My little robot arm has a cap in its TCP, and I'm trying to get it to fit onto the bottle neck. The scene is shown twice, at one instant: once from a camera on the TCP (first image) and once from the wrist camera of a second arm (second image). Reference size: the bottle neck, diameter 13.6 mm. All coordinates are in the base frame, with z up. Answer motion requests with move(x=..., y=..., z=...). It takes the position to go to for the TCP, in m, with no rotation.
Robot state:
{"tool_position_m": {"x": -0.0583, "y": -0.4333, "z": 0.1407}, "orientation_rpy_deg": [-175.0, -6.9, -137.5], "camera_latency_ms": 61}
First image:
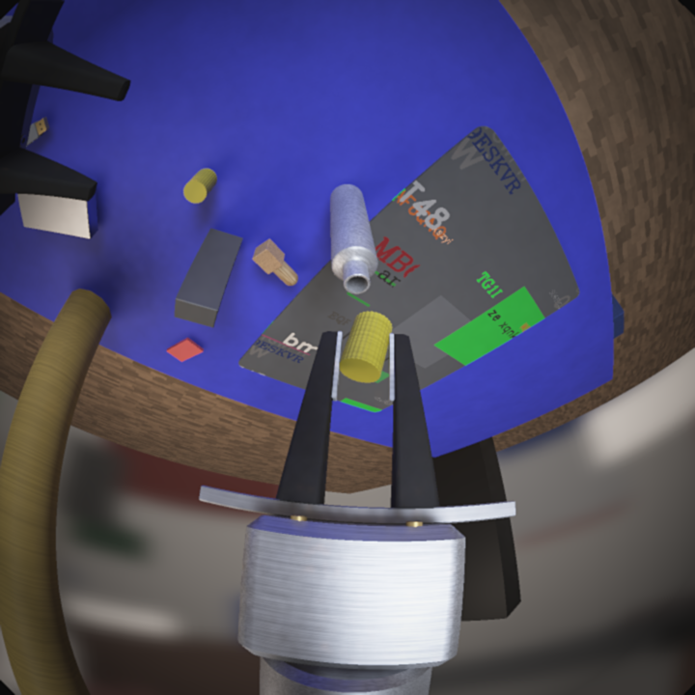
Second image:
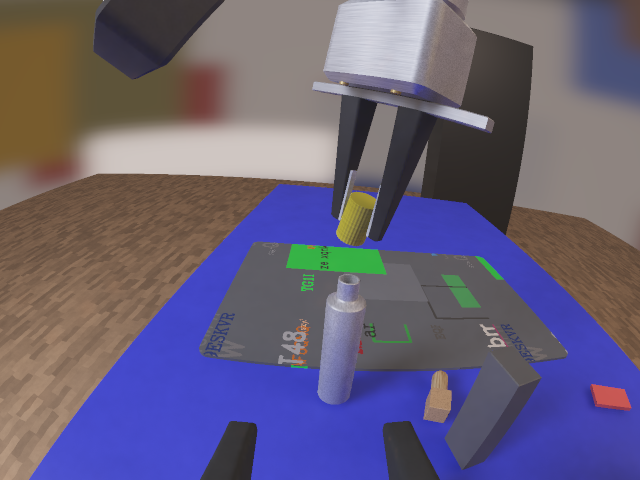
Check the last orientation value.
[-175.0, -6.9, -137.5]

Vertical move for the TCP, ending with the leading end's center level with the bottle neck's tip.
move(x=-0.0583, y=-0.4333, z=0.1150)
